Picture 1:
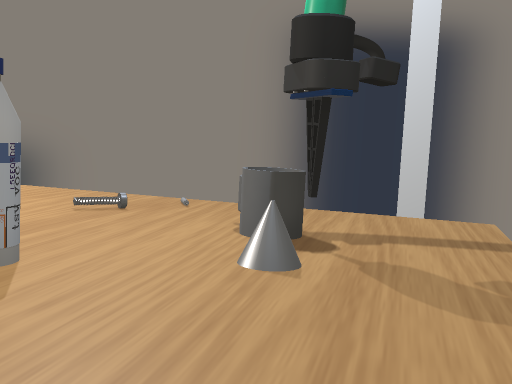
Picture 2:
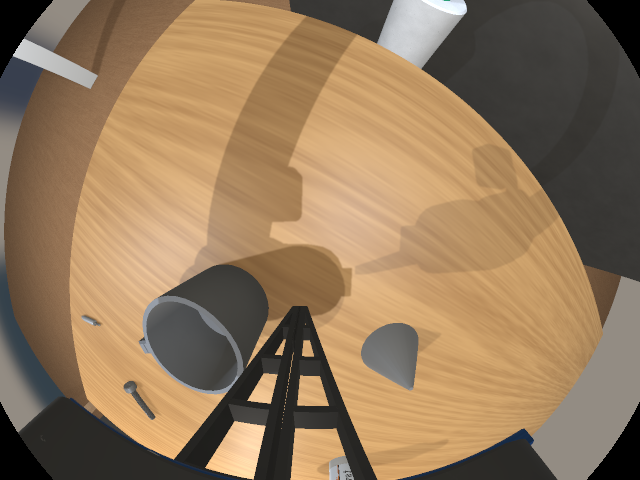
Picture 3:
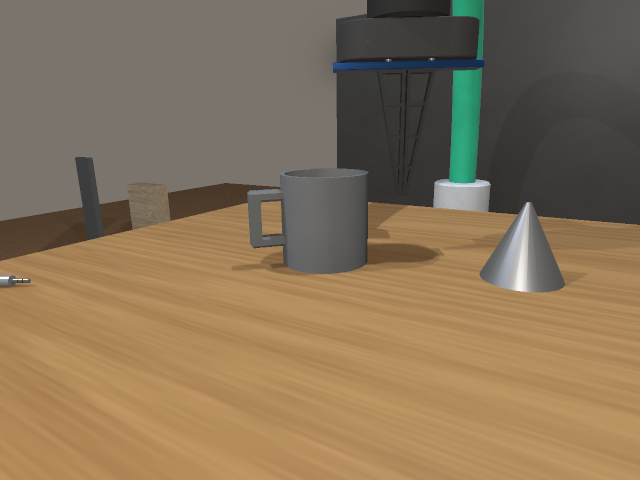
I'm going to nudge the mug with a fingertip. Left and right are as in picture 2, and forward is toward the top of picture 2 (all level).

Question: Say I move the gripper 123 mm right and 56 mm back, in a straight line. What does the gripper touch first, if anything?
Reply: Nothing
